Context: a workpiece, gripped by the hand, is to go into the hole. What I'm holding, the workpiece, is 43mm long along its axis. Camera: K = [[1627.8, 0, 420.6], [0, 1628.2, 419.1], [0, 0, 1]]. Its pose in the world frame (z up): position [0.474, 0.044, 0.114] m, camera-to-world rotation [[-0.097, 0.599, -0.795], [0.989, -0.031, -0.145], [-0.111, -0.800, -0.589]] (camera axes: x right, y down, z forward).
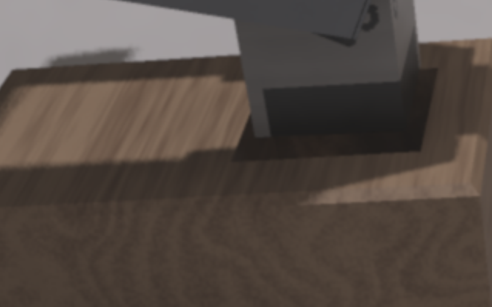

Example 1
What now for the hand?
It's lined up and straight, so slide it straight in.
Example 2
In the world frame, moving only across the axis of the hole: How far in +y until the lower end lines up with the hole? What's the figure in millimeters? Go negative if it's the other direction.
0
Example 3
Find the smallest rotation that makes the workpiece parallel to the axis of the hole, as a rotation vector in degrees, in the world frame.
[0, 0, 0]
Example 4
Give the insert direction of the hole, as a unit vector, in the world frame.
[0.00, 0.00, -1.00]
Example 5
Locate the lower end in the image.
[340, 101]
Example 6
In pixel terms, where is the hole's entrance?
[338, 113]
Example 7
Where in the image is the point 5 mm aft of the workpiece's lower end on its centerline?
[335, 66]
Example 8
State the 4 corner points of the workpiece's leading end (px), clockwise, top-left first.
[280, 74], [421, 66], [406, 131], [255, 139]
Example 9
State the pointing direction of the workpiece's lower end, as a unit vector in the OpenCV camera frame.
[0.10, 0.80, 0.59]
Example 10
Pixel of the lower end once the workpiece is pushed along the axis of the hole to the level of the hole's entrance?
[342, 111]
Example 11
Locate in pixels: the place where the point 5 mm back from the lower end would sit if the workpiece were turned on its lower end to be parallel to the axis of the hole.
[335, 66]
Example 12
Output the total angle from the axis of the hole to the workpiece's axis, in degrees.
0.4 degrees
